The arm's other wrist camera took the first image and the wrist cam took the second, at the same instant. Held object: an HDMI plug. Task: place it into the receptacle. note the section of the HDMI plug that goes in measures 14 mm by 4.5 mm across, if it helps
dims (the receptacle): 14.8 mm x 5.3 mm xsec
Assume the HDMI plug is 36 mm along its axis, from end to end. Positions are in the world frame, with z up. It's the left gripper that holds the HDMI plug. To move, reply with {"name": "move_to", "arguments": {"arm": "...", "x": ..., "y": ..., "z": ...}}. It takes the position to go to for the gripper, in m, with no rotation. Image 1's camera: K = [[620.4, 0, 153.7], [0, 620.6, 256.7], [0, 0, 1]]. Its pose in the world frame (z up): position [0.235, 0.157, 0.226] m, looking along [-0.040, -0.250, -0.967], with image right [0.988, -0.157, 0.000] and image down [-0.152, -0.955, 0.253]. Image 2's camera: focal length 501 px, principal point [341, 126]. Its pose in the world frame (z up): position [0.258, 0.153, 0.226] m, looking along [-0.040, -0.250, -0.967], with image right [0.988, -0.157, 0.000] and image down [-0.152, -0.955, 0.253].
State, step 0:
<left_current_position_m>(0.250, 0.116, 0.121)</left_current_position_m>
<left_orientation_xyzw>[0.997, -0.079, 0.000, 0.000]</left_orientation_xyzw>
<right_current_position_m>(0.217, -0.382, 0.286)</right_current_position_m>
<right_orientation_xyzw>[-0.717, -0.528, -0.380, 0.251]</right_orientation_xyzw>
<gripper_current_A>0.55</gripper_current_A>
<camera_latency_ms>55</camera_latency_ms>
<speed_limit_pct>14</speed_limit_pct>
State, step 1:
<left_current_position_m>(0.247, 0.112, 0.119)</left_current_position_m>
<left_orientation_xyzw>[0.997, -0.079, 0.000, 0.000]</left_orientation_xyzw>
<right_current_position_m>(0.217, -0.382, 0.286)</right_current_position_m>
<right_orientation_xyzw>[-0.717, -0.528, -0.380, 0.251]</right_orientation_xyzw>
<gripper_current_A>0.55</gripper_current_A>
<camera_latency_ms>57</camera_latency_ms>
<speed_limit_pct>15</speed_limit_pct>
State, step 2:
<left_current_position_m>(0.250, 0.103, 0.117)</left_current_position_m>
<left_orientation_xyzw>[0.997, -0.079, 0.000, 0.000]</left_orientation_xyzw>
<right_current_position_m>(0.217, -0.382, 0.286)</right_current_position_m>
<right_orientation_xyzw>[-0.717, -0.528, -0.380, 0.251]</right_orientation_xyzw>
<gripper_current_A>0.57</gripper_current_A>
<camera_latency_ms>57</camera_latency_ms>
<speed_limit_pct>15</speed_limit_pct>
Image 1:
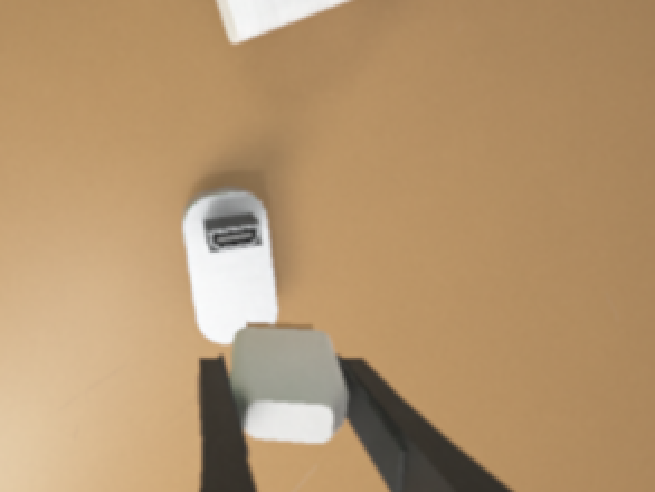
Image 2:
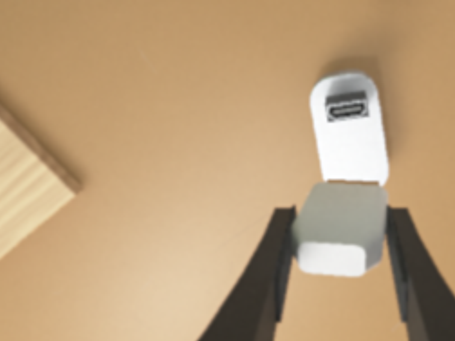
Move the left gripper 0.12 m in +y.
{"name": "move_to", "arguments": {"arm": "left", "x": 0.250, "y": 0.223, "z": 0.117}}

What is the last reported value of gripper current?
0.57 A

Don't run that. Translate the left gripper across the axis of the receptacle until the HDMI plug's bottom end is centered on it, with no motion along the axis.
{"name": "move_to", "arguments": {"arm": "left", "x": 0.250, "y": 0.108, "z": 0.117}}

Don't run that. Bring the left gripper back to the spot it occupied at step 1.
{"name": "move_to", "arguments": {"arm": "left", "x": 0.247, "y": 0.112, "z": 0.119}}
